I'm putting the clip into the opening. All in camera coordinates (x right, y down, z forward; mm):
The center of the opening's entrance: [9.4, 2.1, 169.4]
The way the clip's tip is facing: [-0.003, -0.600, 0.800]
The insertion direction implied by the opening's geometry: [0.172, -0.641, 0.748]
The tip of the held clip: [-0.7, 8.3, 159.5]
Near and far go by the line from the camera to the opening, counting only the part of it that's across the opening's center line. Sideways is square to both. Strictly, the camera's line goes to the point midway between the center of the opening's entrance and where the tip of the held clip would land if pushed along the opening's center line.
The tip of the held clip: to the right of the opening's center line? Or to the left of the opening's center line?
left
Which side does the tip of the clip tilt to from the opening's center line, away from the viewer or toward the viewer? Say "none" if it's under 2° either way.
away
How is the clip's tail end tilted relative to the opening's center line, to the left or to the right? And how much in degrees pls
right, 9°
